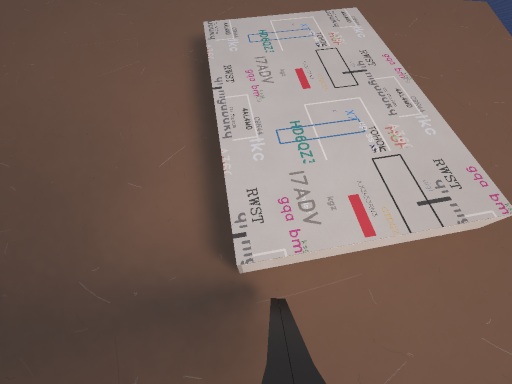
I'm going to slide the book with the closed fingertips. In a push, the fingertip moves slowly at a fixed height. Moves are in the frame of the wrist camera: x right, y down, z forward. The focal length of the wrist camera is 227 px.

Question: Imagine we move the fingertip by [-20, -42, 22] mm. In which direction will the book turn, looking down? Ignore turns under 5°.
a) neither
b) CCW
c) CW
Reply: c
